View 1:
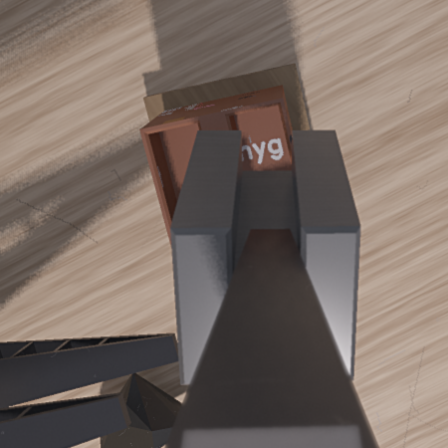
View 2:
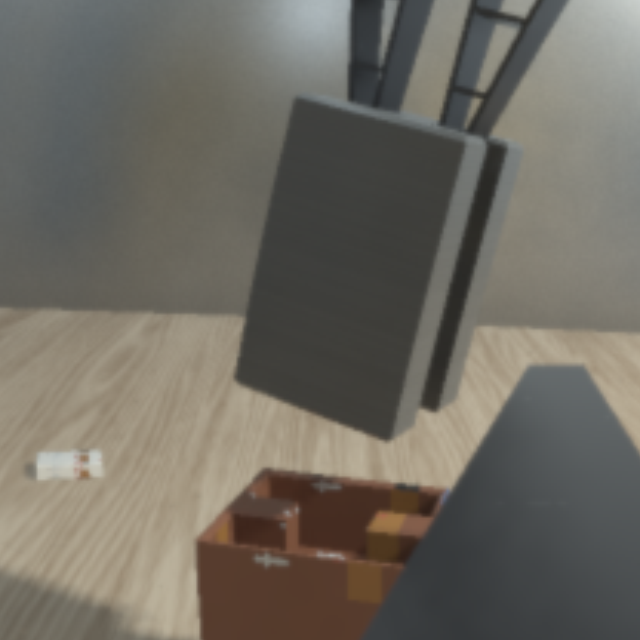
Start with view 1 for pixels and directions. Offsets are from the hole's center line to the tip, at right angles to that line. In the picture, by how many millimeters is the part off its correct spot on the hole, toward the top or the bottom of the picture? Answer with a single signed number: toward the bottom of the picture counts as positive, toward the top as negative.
-3 mm
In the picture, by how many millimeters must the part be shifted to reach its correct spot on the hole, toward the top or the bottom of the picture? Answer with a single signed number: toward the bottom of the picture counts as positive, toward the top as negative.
+3 mm
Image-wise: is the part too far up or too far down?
Too far up
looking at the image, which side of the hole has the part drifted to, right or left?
right
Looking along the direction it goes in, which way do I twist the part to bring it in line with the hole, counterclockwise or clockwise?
Twist it 13° counterclockwise.
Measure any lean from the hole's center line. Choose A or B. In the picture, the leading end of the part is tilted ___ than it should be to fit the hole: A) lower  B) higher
B
